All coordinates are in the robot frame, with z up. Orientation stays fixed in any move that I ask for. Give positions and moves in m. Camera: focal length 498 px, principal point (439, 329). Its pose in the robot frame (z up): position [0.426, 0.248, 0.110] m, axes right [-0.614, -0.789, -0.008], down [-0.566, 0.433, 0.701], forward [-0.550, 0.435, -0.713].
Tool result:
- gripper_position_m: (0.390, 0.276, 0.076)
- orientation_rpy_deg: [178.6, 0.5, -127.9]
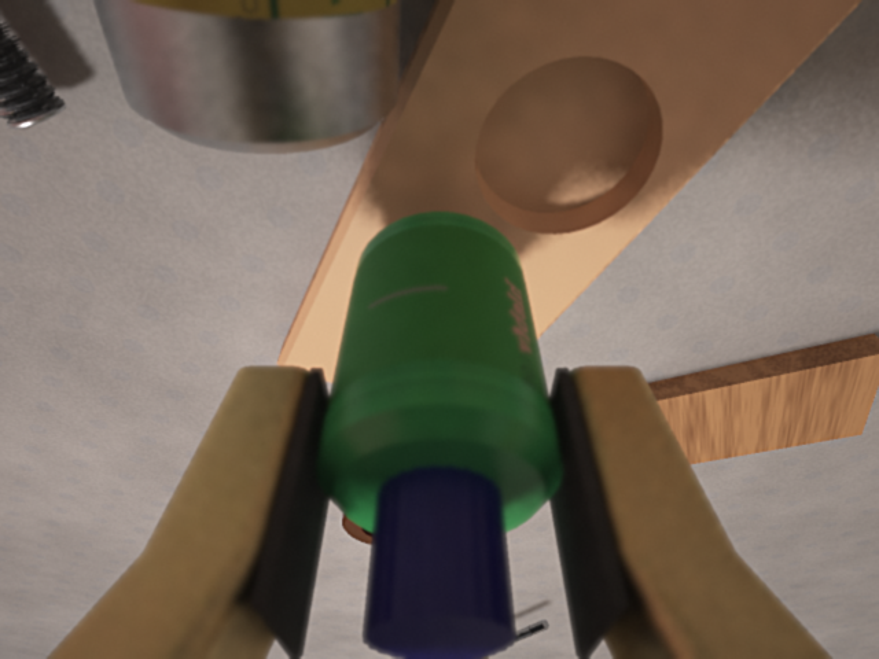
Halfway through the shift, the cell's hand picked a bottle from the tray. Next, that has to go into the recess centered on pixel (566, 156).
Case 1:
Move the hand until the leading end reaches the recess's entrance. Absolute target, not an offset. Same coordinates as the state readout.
(0.390, 0.253, 0.066)
